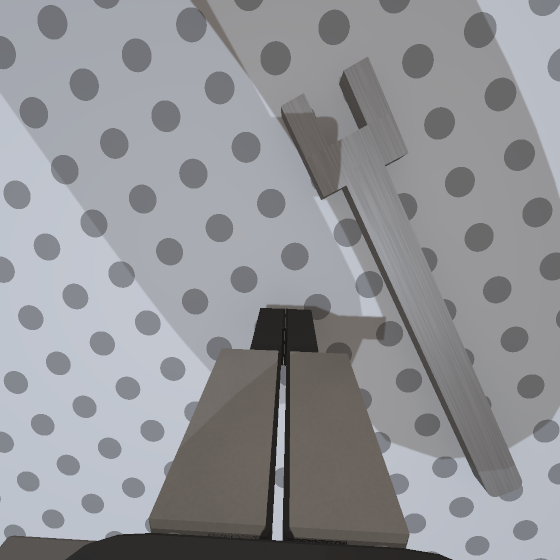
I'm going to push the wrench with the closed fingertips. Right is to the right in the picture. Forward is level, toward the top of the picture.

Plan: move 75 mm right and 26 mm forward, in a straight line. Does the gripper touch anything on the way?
Yes

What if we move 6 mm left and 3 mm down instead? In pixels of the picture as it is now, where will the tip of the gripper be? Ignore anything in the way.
(274, 323)

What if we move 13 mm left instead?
(260, 325)

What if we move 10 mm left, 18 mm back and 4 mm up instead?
(266, 359)
